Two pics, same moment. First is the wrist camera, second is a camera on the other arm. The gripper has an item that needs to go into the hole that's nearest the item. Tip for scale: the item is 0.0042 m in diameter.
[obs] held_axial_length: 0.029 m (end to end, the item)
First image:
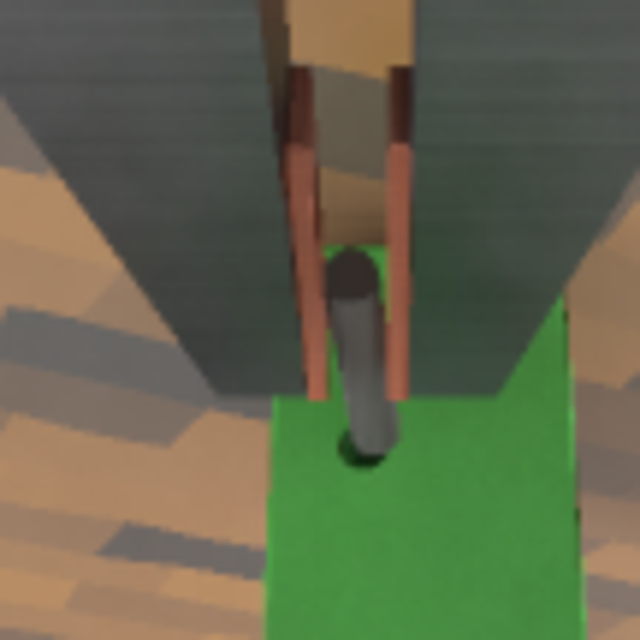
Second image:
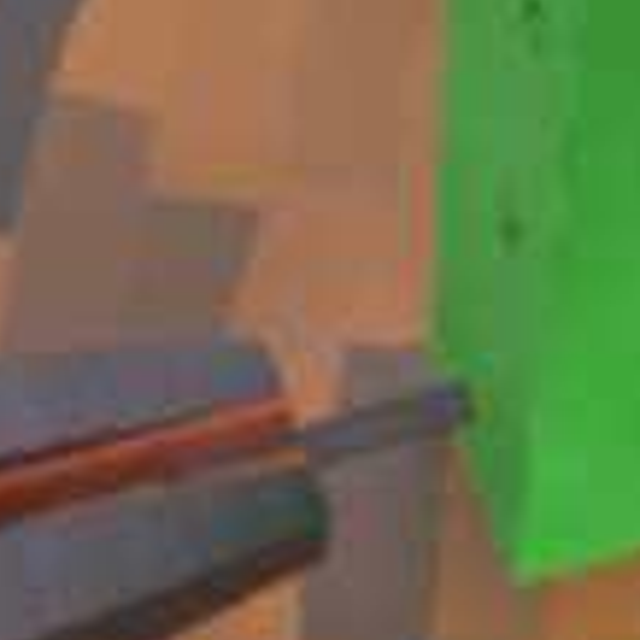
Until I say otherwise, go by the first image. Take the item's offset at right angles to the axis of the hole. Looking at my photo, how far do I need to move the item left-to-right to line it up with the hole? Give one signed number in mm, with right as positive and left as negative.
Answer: -1.1 mm
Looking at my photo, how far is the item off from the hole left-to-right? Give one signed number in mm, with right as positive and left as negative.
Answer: +1.1 mm
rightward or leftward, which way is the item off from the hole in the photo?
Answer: rightward
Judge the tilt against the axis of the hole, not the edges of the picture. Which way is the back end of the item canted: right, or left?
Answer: It's canted left.
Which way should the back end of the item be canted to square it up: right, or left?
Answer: It should be canted right.
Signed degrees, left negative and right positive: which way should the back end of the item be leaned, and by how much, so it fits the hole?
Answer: +3°
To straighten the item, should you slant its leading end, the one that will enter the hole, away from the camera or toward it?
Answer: toward
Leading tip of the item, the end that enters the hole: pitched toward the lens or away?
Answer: Away
